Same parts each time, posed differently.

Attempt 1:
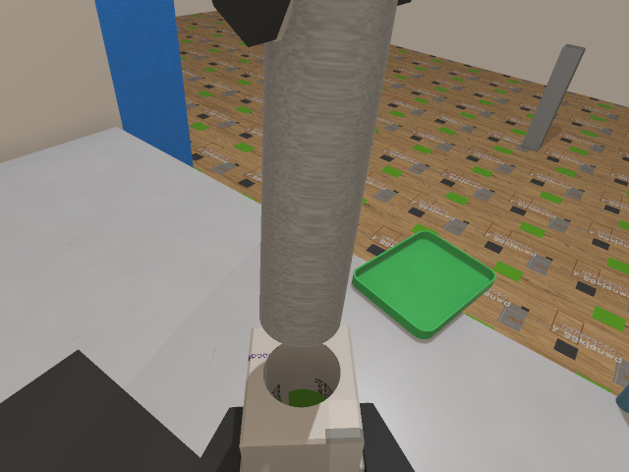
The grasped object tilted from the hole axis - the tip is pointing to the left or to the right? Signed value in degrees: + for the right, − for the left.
-5
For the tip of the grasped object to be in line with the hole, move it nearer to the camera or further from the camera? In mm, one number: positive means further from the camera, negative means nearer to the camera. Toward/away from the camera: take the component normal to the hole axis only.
-4.3
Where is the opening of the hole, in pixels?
(302, 370)
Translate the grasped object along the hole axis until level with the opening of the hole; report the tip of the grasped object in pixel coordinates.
(300, 357)

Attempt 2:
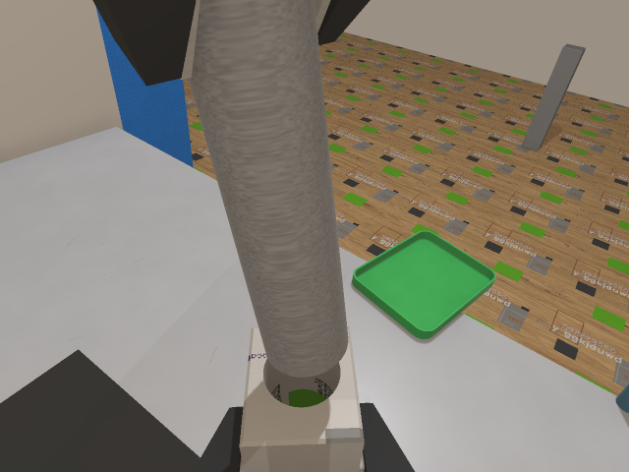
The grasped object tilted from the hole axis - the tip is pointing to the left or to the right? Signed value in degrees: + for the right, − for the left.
7
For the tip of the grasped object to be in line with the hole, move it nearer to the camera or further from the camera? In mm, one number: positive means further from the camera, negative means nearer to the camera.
1.5
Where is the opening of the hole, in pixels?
(302, 370)
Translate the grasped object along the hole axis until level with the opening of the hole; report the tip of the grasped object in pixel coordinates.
(307, 375)
